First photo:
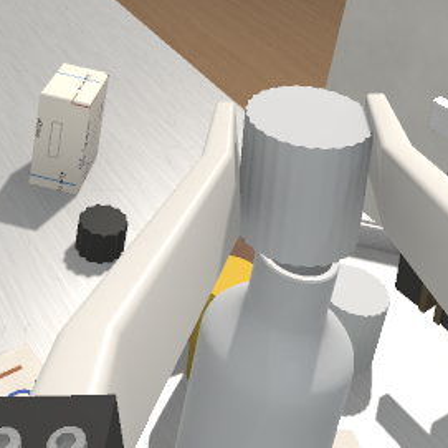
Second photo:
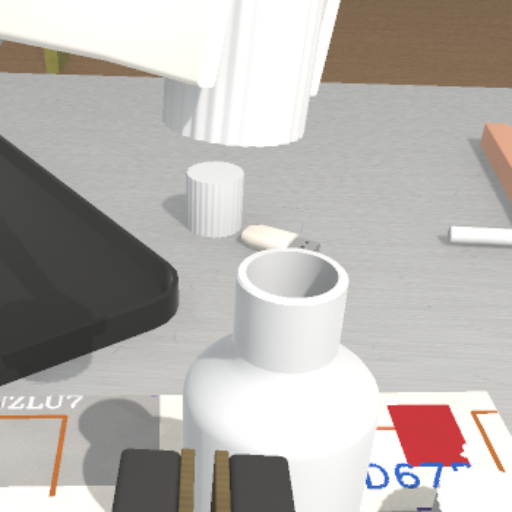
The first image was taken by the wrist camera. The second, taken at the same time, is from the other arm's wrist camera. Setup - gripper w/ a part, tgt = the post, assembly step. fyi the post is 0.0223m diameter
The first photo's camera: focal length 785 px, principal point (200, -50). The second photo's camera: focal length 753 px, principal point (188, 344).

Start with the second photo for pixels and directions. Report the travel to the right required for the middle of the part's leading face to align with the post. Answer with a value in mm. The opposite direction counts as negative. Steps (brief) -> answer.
Bottom at (232, 125), post at (292, 273)
Gap along the axis ≈ 23.1 mm
Pushed straight on, it lands at (228, 228)
Its miss has a component of 66.0 px to the left
Scale that way ≈ 4.8 px/mm
Offset = 66.0 / 4.8 = 13.8 mm
Answer: 13.8
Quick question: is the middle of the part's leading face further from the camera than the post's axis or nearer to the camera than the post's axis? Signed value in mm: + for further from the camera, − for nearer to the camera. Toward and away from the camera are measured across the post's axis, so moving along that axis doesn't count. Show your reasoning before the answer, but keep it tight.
The second photo: bottom at (232, 125), post at (292, 273)
The first photo: bottom at (296, 225), post at (299, 252)
Let g be the gap along the axis, d the offset away from the second photo's camera, and s the offset to the right in the second photo
s ≈ -13.7 mm
In the second photo it looks 28.6 mm out along the axis: 0.87 g + 0.5 d + 0.03 s = 28.6
In the first photo it looks 5.4 mm out along the axis: 0.81 g - 0.43 d + 0.4 s = 5.4
Solving: g = 23.0 mm, d = 18.0 mm
Answer: 18.0
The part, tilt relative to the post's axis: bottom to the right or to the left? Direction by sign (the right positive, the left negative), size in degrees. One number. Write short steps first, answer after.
Bottom at (232, 125)
20 mm back along its center line: (244, 18)
If it were straight, that would be at (237, 19)
The difference has a component of 7.0 px to the right
At about 5.36 px/mm, that's 7.0 / 5.36 = 1.3 mm
Its tail end leans asin(1.3 / 20) = 4° that way, so its bottom points to the left
Answer: -4
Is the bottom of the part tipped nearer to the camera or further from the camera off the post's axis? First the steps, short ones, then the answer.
If it were straight, the part would be seen about 71° from end-on
It's seen about 75° from end-on
Its tail end leans 75 - 71 = 4° further from the camera, so its bottom points nearer to the camera
Answer: Nearer
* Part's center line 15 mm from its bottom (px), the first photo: (303, 169)
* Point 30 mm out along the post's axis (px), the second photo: (306, 125)
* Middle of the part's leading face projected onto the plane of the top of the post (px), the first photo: (277, 306)
